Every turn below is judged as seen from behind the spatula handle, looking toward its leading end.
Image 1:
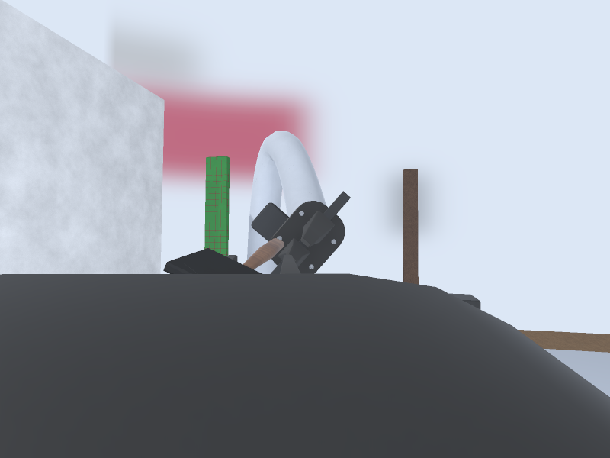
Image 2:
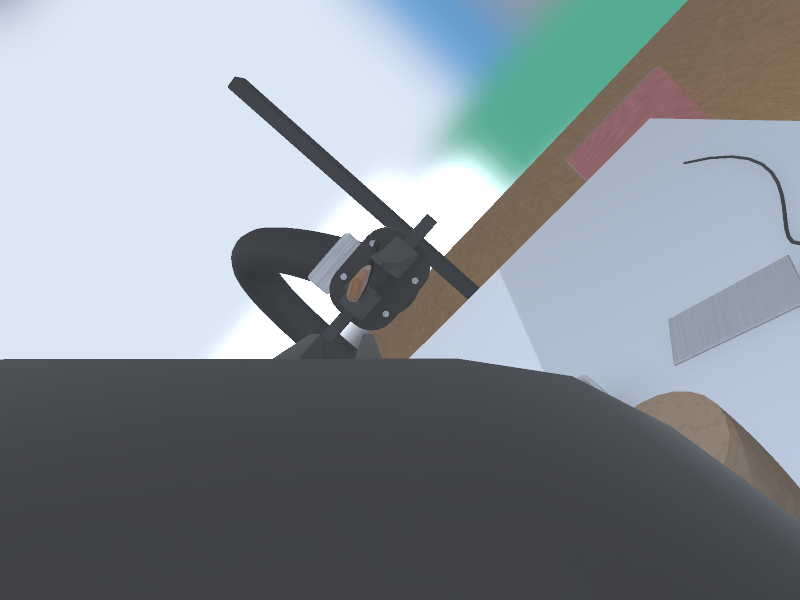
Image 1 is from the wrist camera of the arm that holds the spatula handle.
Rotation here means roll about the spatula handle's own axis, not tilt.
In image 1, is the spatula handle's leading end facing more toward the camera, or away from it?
Away
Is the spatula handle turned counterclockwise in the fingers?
No
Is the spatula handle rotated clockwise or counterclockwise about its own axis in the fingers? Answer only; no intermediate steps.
Clockwise
